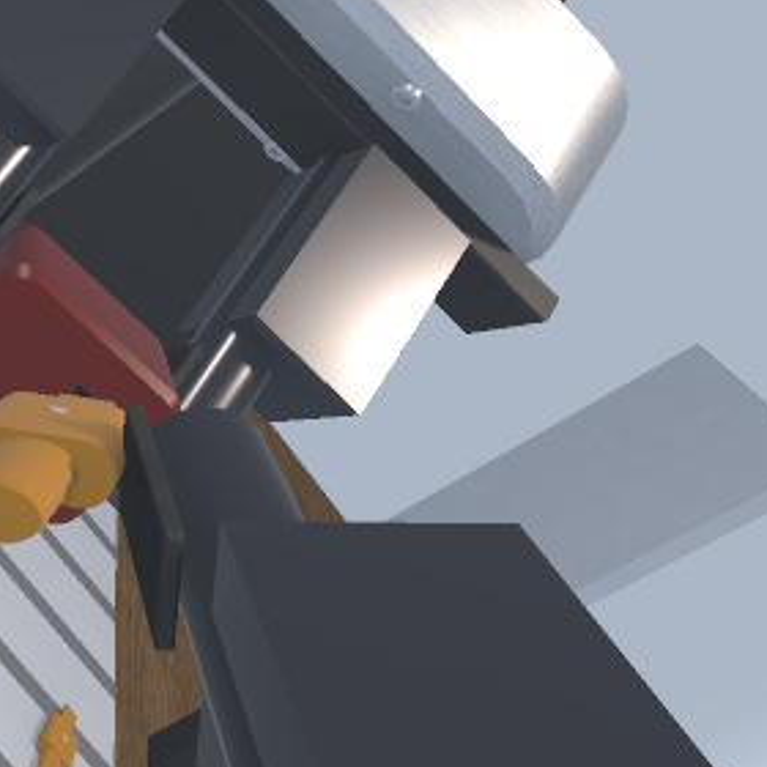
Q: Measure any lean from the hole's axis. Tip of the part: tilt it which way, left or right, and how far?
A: 9° to the left
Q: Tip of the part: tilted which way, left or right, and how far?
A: 9° to the right
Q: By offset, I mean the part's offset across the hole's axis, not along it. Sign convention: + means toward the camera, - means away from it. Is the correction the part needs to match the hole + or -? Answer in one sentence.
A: The correction is -.
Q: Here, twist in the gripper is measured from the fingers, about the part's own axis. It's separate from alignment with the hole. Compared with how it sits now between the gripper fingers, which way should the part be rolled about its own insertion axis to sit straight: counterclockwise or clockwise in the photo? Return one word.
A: counterclockwise
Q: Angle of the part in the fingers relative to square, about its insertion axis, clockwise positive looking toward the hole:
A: +6°
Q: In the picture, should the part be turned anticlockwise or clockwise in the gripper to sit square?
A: anticlockwise
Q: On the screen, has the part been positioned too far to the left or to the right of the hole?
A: It has been positioned too far to the left.
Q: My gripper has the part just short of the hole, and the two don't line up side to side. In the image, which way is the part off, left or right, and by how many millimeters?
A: Left, 0.9 mm
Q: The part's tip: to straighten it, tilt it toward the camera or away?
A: Toward, by 14°.
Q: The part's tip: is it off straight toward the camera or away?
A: Away, by 14°.
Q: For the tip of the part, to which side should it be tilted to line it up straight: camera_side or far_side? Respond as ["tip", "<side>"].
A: ["tip", "camera_side"]
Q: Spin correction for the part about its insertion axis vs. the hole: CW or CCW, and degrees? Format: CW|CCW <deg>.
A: CW 38
